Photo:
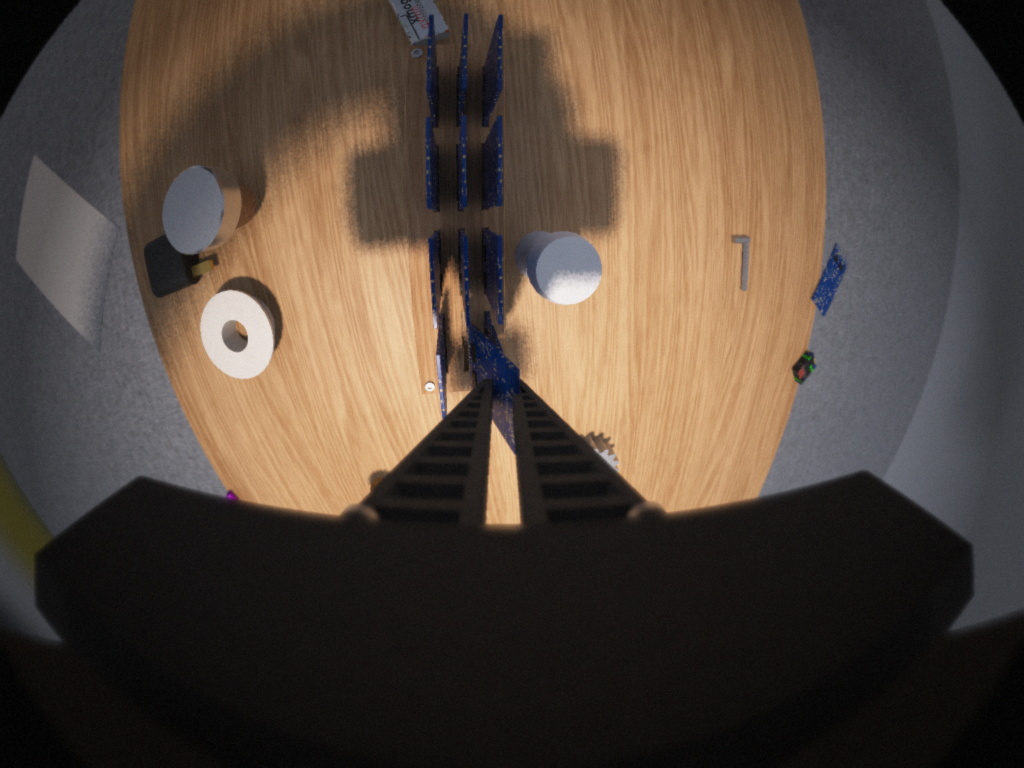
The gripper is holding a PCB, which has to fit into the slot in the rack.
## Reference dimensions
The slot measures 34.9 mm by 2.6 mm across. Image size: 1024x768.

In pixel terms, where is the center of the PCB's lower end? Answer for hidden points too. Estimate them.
[469, 353]

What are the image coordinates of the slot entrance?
[465, 342]

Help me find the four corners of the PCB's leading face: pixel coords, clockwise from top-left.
[466, 320], [469, 320], [472, 384], [469, 384]

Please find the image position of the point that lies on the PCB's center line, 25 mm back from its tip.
[484, 372]

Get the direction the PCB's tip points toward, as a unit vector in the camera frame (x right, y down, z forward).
[-0.36, -0.40, 0.85]

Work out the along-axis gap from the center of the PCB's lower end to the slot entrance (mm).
22.7 mm

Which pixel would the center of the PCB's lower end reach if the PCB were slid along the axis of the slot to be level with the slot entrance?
[467, 338]

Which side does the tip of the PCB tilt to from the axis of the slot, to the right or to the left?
Left

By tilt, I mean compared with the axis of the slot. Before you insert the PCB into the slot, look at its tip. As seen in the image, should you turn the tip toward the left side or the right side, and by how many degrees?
The right side, 12 degrees

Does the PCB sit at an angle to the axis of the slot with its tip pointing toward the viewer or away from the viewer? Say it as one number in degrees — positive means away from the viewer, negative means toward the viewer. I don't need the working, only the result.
0

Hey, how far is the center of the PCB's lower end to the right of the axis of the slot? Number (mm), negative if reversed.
1.5

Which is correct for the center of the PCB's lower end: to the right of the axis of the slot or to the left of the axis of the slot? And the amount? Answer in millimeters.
Right, 1.5 mm

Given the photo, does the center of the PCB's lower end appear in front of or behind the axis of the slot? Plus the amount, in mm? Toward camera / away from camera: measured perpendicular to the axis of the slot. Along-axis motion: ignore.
In front, 2.5 mm

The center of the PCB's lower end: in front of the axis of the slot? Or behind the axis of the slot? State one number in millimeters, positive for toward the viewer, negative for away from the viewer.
2.5
